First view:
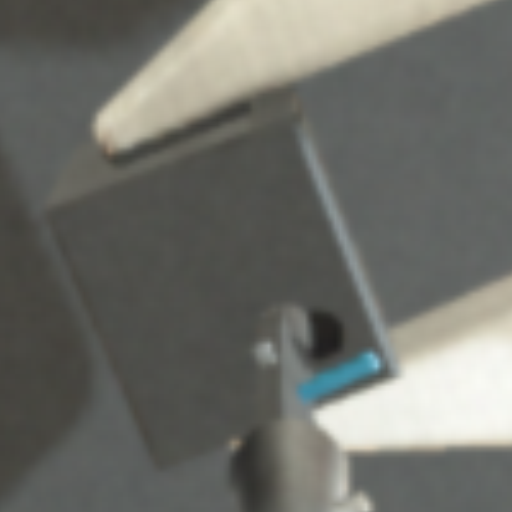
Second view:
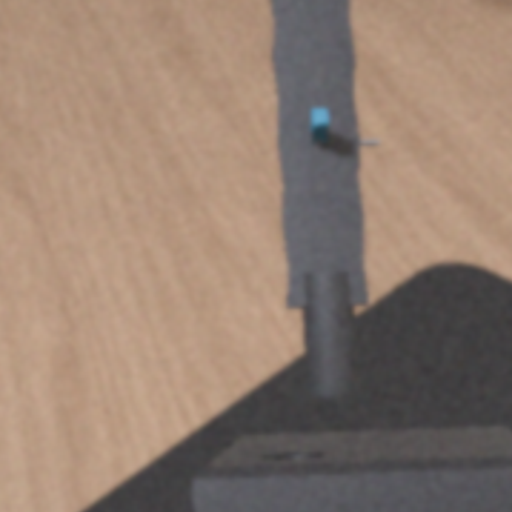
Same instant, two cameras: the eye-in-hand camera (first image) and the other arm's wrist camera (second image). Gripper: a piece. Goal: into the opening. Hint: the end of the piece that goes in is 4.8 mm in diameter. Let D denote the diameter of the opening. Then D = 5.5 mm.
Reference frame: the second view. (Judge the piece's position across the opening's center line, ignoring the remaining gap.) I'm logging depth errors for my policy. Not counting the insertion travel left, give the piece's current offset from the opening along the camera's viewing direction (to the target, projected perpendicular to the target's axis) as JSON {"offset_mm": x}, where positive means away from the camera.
{"offset_mm": 2.2}

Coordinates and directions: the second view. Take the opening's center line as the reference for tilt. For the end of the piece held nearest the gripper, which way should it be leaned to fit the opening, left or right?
right

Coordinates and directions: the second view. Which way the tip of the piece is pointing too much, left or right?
It points too much to the right.

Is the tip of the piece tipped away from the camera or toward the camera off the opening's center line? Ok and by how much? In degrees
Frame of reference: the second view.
toward, 2.1 degrees
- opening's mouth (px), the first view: (317,336)
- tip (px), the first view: (284,325)
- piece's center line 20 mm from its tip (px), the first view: (286,387)
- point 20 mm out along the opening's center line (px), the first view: (327,389)
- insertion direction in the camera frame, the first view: [-0.10, -0.23, 0.97]
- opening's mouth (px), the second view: (293,455)
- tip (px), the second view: (333,395)
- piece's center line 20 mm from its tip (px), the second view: (320,180)
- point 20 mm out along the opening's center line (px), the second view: (286,233)
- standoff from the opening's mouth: 5.1 mm
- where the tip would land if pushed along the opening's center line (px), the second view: (334,451)
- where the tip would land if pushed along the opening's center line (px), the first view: (283,313)
